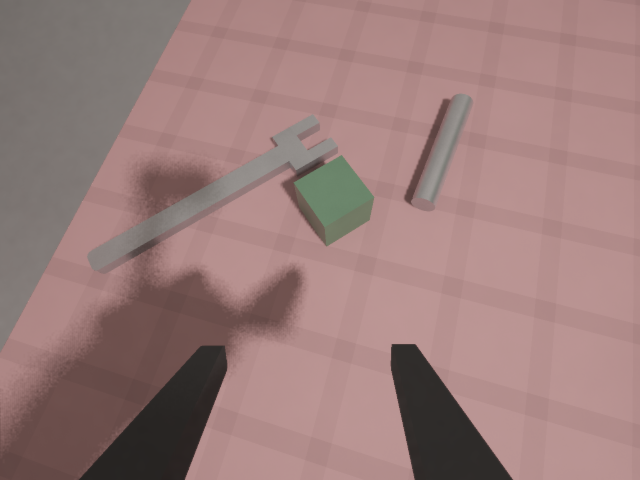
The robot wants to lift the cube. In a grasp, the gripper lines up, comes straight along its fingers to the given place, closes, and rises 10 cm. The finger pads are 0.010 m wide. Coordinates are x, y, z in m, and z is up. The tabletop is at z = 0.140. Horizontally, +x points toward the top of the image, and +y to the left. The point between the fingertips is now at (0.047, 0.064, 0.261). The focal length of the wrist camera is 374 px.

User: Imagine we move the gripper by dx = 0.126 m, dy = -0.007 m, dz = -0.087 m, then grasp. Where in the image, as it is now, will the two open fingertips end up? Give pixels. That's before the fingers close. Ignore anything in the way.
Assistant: (288, 165) and (371, 163)

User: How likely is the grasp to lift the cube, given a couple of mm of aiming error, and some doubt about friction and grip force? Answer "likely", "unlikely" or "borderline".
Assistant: unlikely
